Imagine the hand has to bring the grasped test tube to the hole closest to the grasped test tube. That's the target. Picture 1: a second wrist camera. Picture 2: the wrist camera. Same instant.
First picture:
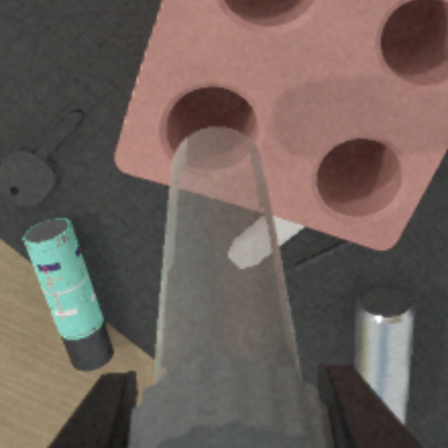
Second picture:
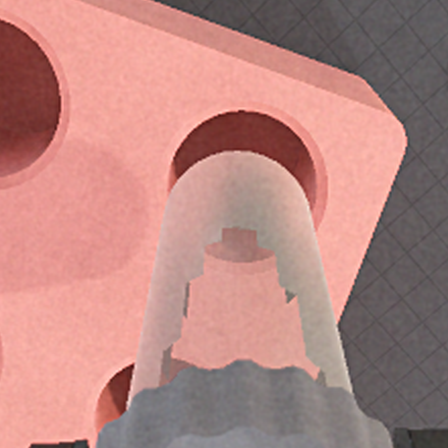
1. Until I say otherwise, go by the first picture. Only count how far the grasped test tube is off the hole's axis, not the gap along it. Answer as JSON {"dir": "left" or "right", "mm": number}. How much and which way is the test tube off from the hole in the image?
{"dir": "right", "mm": 1}
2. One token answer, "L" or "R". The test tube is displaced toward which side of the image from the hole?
R
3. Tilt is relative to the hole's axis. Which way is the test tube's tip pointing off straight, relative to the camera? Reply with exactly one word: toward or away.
away
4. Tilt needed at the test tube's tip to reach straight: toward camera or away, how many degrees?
Toward, 1.5°
